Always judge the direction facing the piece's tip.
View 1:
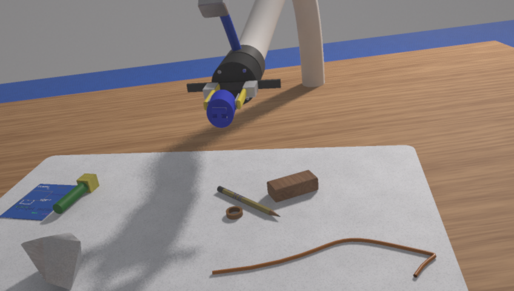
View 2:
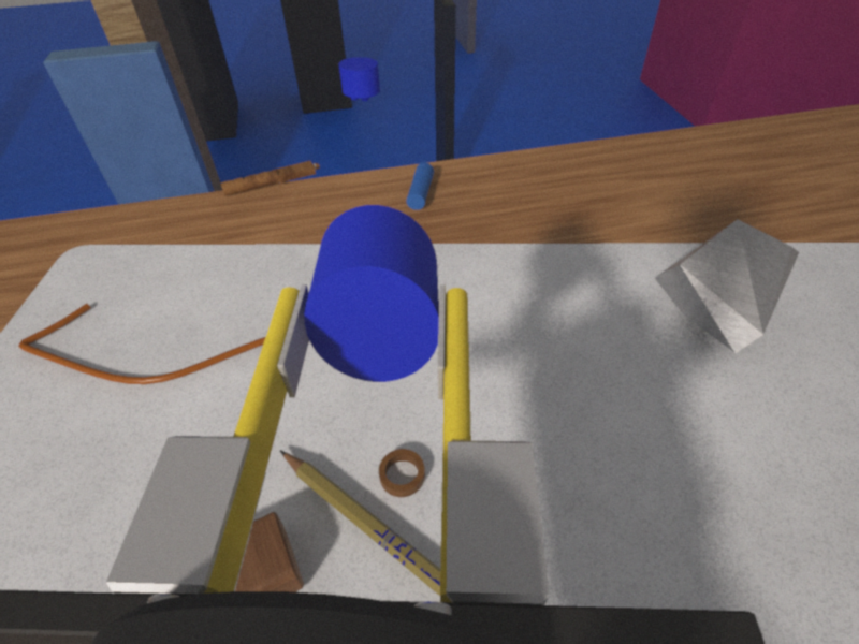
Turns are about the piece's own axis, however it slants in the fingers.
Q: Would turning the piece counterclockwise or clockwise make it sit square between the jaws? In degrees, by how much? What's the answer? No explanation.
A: Counterclockwise, 4°
